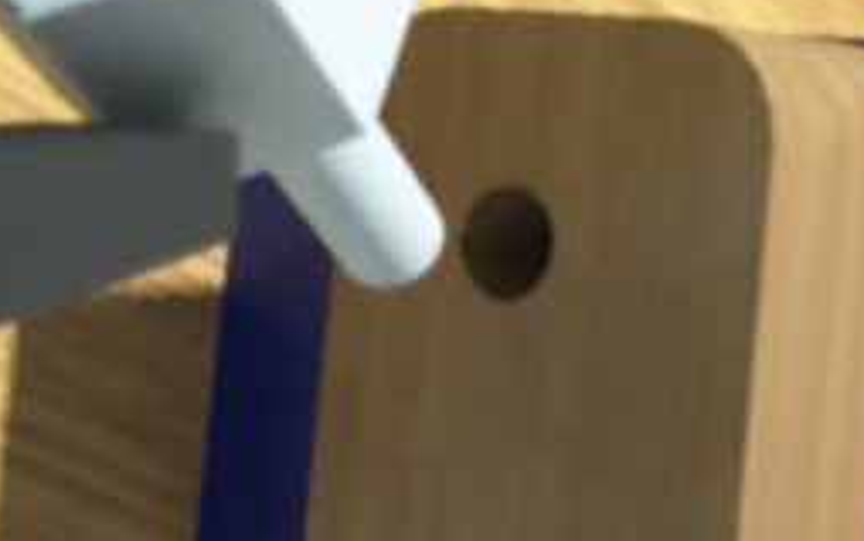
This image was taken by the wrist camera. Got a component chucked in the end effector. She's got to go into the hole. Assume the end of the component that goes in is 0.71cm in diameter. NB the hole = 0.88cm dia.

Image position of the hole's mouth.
(506, 243)
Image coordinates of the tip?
(390, 239)
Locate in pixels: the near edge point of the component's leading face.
(439, 247)
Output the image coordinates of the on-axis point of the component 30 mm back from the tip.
(248, 39)
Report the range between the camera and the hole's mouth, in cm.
19.6 cm
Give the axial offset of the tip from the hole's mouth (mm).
15.2 mm
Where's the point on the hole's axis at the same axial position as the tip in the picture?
(369, 241)
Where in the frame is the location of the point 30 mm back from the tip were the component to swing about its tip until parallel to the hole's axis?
(48, 235)
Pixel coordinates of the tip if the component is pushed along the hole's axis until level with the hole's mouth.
(526, 241)
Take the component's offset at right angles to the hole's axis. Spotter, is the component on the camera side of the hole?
Yes
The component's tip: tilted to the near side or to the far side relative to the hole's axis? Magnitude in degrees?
far side, 22°
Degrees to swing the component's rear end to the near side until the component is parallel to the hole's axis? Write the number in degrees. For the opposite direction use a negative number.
-22
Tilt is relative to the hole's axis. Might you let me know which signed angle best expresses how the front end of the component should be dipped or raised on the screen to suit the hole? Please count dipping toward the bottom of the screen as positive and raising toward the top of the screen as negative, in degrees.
-23°
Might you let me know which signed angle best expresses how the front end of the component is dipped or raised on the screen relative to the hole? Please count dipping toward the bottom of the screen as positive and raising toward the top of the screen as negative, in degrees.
+23°
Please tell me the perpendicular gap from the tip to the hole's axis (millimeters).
1.9 mm
